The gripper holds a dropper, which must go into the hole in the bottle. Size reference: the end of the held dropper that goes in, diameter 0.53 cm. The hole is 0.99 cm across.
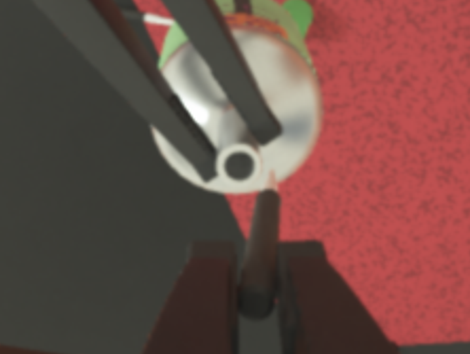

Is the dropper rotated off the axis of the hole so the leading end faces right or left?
right
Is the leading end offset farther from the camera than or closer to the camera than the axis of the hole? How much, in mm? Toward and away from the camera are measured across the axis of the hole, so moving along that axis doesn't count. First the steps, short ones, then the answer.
Leading end at x=272, y=170, hole at x=239, y=166
Gap along the axis ≈ 27.8 mm
Pushed straight in, it lands at x=267, y=138
Its miss has a component of 24.4 px closer to the camera
Scale that way ≈ 3.06 px/mm
Offset = 24.4 / 3.06 = 8.0 mm
Answer: closer, 8.0 mm
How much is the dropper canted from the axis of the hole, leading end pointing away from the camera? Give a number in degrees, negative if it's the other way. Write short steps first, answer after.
Leading end at x=272, y=170
50 mm back along its center line: x=266, y=212
If it were straight, that would be at x=283, y=247
The difference has a component of 35.1 px closer to the camera
At about 4.0 px/mm, that's 35.1 / 4.0 = 8.8 mm
Its rear end leans asin(8.8 / 50) = 10° that way, so its leading end points farther from the camera
Answer: 10
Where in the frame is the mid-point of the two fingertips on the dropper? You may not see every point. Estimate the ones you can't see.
x=255, y=269
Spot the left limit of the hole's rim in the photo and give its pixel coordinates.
x=223, y=167
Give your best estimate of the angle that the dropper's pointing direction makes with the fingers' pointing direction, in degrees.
10°
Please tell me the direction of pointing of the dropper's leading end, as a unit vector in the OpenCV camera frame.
[0.08, -0.24, 0.97]
